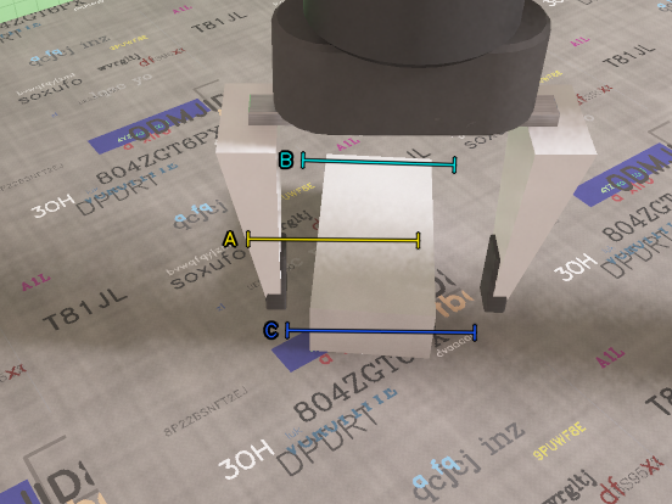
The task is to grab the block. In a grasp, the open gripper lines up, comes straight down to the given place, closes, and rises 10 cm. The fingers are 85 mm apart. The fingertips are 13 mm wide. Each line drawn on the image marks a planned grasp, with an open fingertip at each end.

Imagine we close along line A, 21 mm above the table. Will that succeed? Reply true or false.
false
